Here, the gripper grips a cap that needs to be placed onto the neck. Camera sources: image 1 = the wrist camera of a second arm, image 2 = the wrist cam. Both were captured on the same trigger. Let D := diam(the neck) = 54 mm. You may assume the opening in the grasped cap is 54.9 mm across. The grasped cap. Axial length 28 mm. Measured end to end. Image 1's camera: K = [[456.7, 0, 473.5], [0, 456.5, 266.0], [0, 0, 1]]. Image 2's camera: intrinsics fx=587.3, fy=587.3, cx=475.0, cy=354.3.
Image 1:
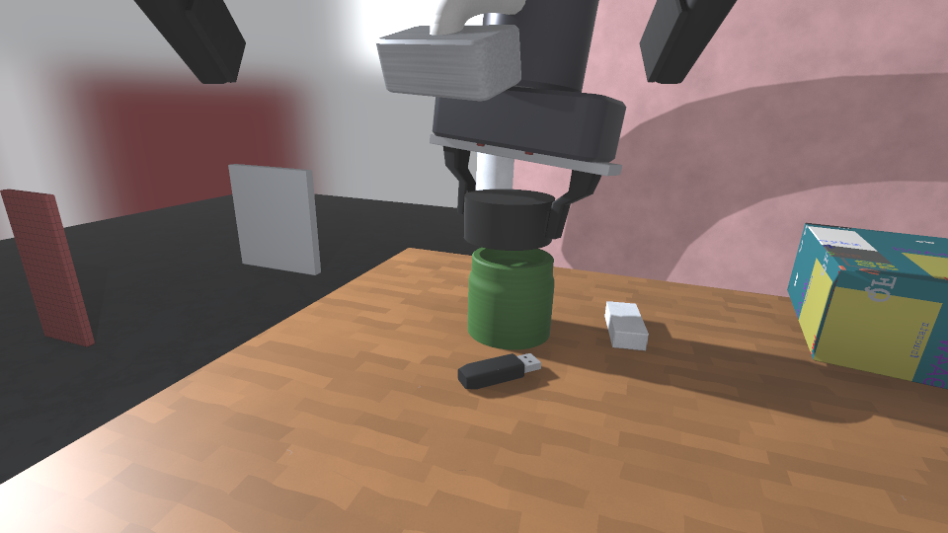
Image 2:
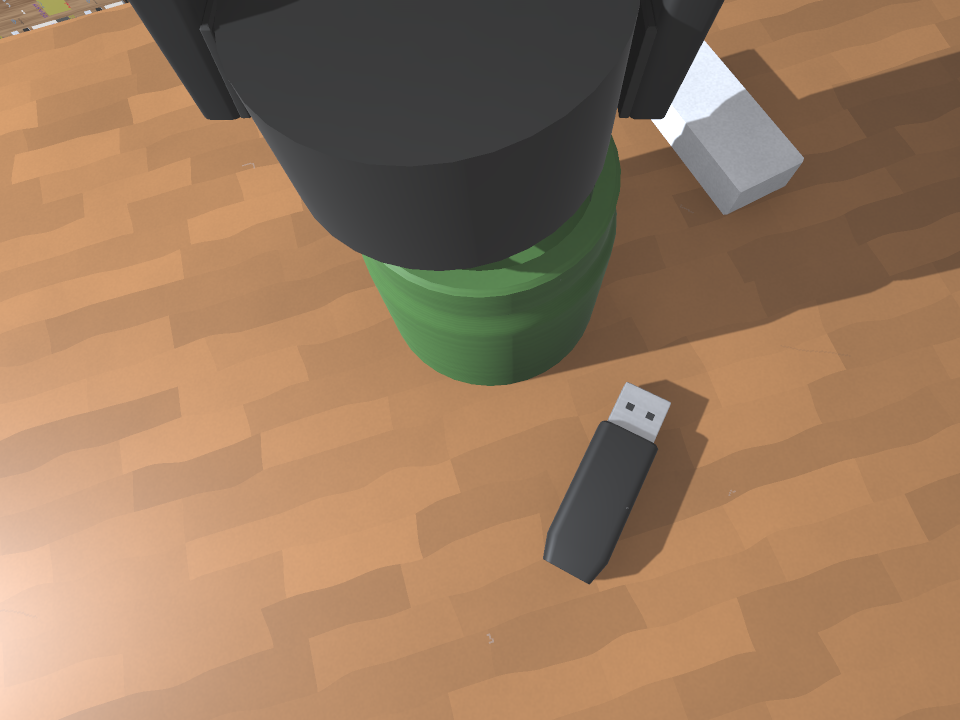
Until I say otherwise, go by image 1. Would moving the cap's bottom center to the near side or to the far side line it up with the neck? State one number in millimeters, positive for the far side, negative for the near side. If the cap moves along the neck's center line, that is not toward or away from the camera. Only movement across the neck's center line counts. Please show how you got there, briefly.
Image 1: bottom at [507, 238], neck at [512, 255]
Image 2: bottom at [446, 126], neck at [481, 168]
Let g be the gap along the axis, d the offset away from image 1's camera, and s the offset to the right in image 1
s ≈ -4.0 mm
In image 1 it looks 11.0 mm out along the axis: 0.95 g + 0.3 d = 11.0
In image 2 it looks 7.8 mm out along the axis: 0.59 g + 0.72 d + 0.37 s = 7.8
Solving: g = 10.1 mm, d = 4.6 mm
Answer: -4.6
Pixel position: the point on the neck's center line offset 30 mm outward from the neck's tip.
[515, 210]
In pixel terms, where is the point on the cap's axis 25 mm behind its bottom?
[509, 200]
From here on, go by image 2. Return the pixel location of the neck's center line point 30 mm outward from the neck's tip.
[471, 42]
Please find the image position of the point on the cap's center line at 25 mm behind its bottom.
[426, 4]
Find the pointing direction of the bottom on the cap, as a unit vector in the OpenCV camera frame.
[0.07, 0.32, 0.94]
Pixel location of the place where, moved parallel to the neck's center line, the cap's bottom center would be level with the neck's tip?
[452, 162]
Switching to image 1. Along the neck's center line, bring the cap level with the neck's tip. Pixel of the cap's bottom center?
[506, 252]
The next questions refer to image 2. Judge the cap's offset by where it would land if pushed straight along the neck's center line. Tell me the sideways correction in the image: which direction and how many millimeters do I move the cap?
Right, 5.6 mm
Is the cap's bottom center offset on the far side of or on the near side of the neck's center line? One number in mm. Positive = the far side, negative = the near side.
2.4
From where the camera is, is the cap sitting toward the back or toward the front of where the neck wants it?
back
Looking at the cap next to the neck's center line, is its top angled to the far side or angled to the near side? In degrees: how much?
0°
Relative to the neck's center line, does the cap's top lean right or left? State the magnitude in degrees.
0°
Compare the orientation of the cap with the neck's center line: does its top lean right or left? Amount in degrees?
0°
